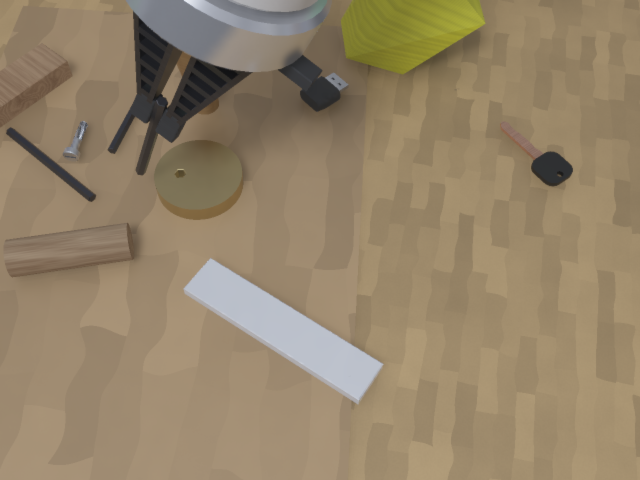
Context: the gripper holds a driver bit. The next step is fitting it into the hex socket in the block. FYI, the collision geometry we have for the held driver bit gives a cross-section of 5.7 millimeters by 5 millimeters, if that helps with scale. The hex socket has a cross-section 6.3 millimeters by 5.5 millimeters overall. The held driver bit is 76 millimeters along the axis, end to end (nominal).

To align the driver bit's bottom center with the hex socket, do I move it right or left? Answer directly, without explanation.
Right
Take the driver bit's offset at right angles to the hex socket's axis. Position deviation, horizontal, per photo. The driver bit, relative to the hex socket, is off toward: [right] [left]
Left
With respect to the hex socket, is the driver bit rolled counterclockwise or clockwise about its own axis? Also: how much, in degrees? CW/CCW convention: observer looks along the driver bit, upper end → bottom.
Can't tell exactly from this view: probably between 25 degrees clockwise and 5 degrees counterclockwise. I'd look again from closer, or from another side.
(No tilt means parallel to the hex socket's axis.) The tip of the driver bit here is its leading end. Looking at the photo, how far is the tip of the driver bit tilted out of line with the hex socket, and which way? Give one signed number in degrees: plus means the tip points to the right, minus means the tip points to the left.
-15°
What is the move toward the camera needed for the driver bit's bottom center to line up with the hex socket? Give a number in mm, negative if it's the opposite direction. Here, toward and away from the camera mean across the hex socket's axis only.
-3.7
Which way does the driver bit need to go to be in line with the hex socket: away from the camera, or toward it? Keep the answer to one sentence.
It needs to go away from the camera.
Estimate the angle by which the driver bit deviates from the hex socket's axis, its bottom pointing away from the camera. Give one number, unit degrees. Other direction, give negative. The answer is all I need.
+16
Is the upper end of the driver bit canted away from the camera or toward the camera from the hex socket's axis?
Toward
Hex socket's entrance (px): (180, 173)
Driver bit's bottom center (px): (140, 171)
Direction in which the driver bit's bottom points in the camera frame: [-0.34, 0.34, 0.87]
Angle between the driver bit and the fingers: 15 degrees
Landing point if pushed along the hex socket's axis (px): (145, 186)
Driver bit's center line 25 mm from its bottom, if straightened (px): (131, 141)
